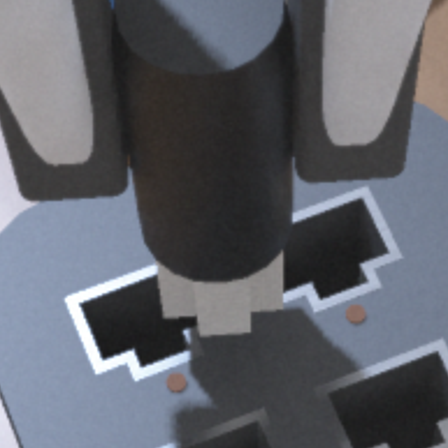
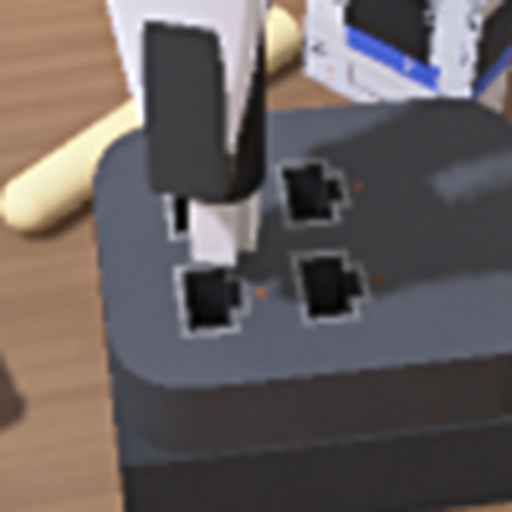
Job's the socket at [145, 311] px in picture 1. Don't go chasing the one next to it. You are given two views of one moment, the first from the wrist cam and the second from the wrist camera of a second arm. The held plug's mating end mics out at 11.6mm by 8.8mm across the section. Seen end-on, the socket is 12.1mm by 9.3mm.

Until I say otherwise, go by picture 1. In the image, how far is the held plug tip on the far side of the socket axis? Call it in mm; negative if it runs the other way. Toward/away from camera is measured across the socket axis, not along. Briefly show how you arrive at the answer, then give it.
Picture 1: leading end at [221, 284], socket at [145, 311]
Picture 2: leading end at [220, 234], socket at [206, 298]
Let g be the gap along the axis, d the offset away from picture 1's camera, and s the offset to the right in picture 1
s ≈ 7.8 mm
In picture 1 it looks 1.4 mm out along the axis: 0.41 g + 0.91 d - 0.05 s = 1.4
In picture 2 it looks 10.0 mm out along the axis: 0.59 g + 0.14 d + 0.79 s = 10.0
Solving: g = 6.8 mm, d = -1.1 mm
Answer: -1.1
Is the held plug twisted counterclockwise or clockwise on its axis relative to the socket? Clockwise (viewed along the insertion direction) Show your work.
Across its leading end, its midline runs from [162, 288] to [281, 280]
Matched to the socket, that would run from [166, 305] to [276, 263]
So it's rolled about 18° clockwise
Answer: Clockwise
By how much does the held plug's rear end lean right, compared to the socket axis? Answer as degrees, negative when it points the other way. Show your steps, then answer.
Leading end at [221, 284]
30 mm back along its center line: [209, 127]
If it were straight, that would be at [210, 130]
The difference has a component of 1.0 px left
At about 12.17 px/mm, that's 1.0 / 12.17 = 0.1 mm
Its rear end leans asin(0.1 / 30) = 0° that way
Answer: 0
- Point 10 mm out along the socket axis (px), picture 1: [138, 269]
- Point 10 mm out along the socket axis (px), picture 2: [205, 260]
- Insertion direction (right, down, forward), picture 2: [-0.04, 0.65, 0.76]
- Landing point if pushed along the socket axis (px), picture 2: [220, 260]
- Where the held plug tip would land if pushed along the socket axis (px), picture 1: [223, 312]
